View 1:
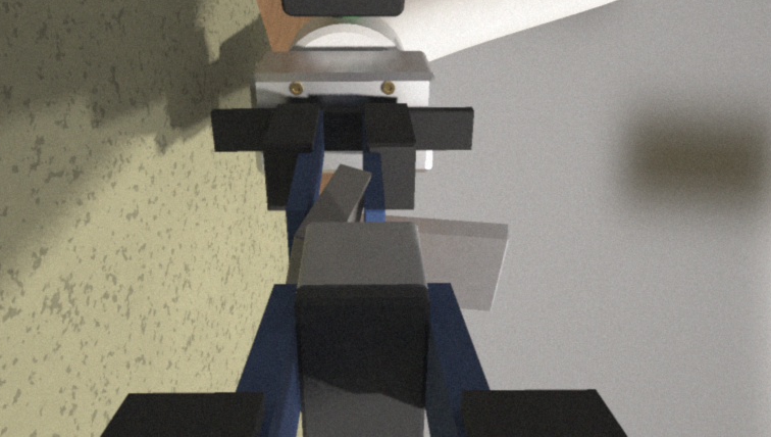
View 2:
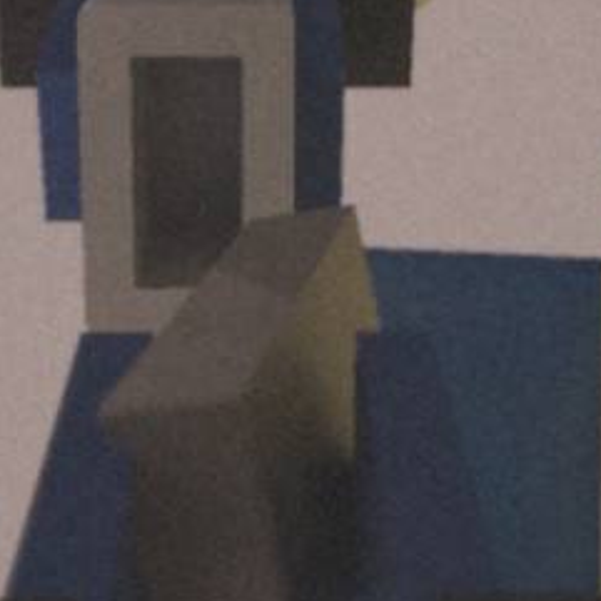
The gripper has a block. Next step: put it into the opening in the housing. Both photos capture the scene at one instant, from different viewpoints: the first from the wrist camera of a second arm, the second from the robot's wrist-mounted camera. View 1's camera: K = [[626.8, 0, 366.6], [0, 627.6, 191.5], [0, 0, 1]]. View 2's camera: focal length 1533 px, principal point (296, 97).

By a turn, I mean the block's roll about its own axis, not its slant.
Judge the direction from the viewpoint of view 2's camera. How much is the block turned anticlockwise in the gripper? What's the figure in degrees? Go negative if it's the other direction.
12.4

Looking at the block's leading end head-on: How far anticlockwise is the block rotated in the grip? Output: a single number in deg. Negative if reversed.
-12.4

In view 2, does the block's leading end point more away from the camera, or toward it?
away
